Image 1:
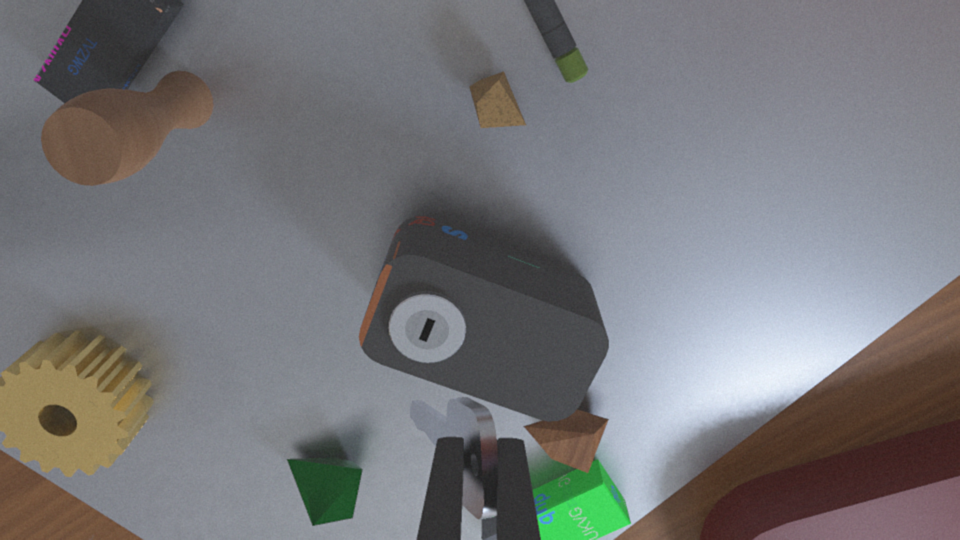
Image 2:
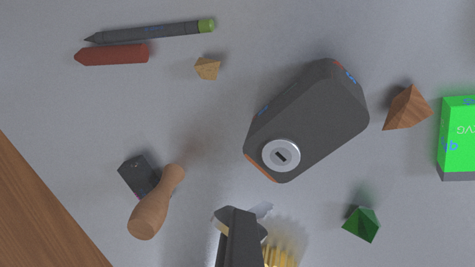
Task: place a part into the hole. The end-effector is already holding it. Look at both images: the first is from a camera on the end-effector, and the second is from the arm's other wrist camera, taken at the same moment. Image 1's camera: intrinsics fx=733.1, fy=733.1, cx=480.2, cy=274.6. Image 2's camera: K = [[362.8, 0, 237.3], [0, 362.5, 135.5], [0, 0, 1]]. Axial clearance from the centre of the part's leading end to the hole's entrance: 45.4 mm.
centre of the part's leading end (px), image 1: (414, 413)
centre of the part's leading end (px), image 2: (271, 205)
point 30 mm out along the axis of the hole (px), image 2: (275, 187)
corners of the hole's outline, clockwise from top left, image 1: (427, 317), (435, 320), (426, 342), (418, 339)
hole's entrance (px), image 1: (427, 329)
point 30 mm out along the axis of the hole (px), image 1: (418, 382)
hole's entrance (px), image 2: (280, 156)

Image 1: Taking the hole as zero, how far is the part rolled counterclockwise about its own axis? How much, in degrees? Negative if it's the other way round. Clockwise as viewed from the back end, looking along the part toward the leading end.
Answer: 21
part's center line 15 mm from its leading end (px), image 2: (261, 211)

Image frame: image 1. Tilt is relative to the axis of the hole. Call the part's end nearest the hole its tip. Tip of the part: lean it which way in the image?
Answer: Right

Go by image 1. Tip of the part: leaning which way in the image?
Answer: Left
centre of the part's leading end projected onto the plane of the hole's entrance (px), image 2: (279, 155)
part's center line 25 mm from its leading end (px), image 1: (444, 435)

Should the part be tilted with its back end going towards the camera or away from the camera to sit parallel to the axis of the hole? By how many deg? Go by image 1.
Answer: away, 26°

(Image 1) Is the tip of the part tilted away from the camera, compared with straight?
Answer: Yes

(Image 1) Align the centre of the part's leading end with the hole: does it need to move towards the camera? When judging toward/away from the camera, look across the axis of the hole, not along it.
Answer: no

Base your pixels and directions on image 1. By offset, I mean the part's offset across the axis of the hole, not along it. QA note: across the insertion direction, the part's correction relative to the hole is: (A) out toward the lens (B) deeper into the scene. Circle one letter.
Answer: B
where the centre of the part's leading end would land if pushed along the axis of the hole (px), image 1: (428, 327)

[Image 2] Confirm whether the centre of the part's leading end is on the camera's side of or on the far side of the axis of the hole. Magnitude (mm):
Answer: camera's side, 0.6 mm
